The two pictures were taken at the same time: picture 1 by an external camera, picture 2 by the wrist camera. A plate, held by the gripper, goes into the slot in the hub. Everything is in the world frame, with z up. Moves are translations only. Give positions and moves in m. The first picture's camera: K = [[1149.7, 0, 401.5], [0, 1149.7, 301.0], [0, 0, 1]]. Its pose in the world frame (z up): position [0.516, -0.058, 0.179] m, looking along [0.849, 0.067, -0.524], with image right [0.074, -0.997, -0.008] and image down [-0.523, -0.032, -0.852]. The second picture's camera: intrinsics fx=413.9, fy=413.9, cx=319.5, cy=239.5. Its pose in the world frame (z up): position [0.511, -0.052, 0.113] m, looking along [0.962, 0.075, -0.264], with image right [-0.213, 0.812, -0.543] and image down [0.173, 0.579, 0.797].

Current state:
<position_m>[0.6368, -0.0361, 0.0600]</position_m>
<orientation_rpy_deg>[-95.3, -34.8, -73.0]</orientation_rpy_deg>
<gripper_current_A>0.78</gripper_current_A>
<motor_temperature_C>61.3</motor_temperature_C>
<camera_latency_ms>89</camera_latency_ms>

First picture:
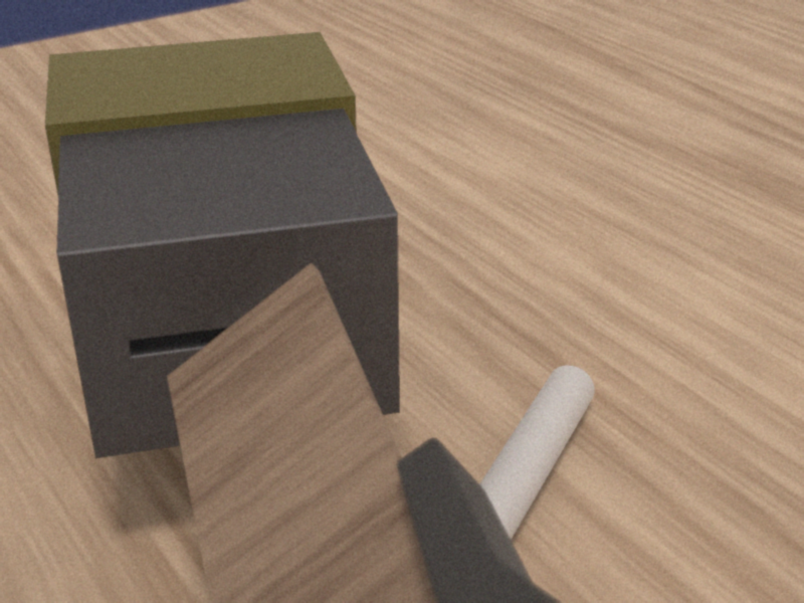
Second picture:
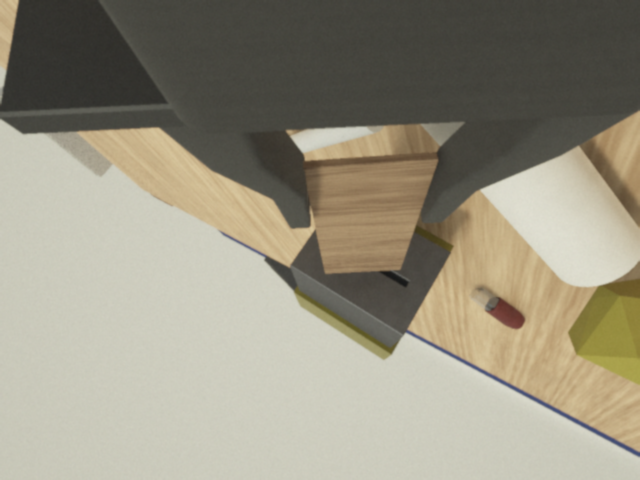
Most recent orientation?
[-95.3, -34.8, -73.0]
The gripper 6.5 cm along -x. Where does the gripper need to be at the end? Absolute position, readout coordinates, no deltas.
[0.5718, -0.0361, 0.0600]
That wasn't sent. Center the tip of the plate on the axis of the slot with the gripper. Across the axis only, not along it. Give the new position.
[0.6358, -0.0329, 0.0528]
